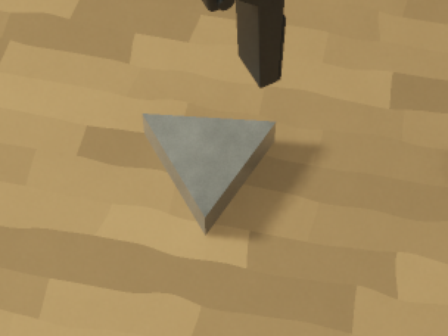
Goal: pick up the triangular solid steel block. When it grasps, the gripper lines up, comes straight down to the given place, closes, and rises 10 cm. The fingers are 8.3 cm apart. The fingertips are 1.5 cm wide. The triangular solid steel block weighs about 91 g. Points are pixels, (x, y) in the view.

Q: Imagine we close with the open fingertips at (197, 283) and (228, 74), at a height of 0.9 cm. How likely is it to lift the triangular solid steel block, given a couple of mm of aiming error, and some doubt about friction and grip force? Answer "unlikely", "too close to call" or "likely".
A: likely
